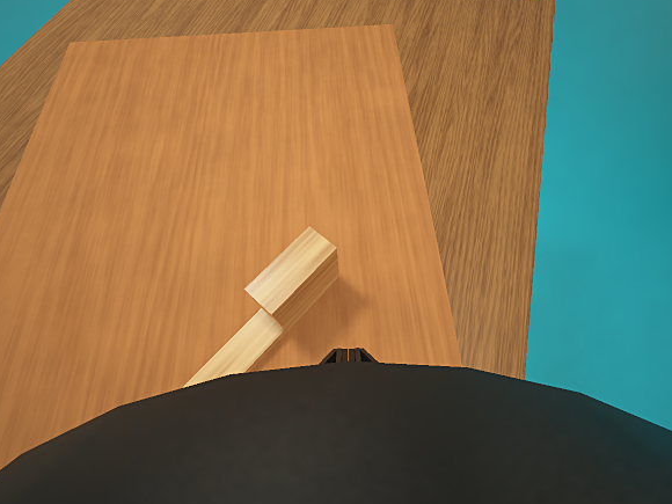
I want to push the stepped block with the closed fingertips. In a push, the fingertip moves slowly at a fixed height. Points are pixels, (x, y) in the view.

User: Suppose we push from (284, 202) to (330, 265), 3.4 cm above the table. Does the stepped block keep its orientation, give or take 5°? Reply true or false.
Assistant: false
